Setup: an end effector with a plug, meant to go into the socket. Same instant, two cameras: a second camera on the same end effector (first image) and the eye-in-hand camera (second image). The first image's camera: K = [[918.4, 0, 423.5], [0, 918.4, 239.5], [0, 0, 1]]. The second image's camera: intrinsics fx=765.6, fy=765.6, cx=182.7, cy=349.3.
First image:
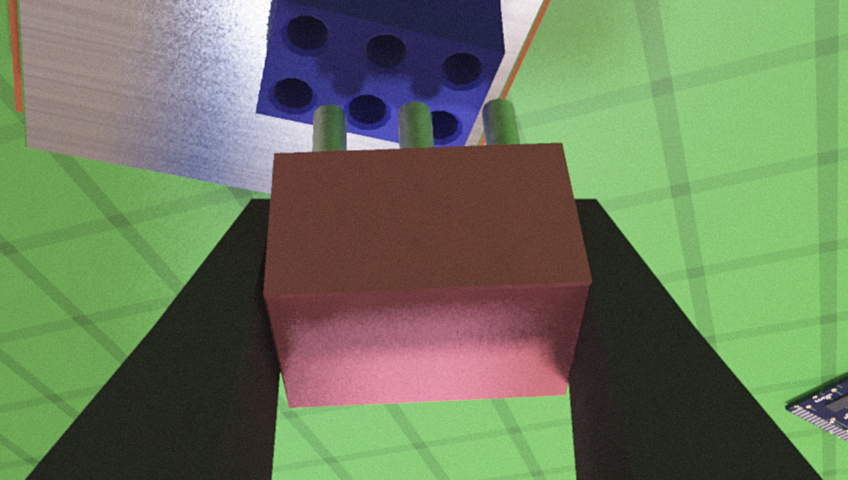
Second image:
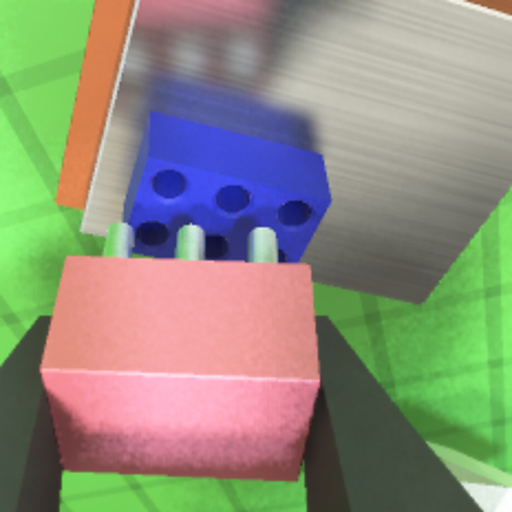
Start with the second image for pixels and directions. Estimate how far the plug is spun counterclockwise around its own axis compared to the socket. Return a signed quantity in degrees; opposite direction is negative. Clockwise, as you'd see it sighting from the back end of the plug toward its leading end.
16.1
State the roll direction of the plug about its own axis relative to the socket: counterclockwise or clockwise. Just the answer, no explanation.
counterclockwise
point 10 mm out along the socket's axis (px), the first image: (374, 128)
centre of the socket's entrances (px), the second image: (222, 226)
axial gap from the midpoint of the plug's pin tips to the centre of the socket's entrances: 11.6 mm
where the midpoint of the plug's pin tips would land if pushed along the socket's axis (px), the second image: (190, 219)
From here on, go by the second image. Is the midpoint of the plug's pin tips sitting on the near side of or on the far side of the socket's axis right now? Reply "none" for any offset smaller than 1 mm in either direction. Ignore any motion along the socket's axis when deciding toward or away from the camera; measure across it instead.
near side
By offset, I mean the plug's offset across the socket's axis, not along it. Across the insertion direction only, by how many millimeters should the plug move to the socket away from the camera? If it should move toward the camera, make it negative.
+2.0 mm
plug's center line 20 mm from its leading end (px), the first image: (421, 248)
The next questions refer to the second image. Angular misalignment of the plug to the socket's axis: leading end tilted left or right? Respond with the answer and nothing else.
right
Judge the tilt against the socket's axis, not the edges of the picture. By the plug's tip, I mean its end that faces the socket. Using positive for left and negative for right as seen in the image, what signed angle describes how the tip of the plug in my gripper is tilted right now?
-3.0°
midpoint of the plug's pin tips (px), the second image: (191, 261)
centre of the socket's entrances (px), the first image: (376, 84)
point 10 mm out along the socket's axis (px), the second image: (224, 263)
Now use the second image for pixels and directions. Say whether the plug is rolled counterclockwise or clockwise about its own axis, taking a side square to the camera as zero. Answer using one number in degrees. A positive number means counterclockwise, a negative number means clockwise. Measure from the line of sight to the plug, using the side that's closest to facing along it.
2.5
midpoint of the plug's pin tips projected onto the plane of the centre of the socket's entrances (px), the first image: (415, 92)
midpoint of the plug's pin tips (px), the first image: (414, 144)
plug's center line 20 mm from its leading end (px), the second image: (185, 346)
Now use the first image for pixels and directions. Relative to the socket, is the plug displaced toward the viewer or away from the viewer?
Away from the viewer
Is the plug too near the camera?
No
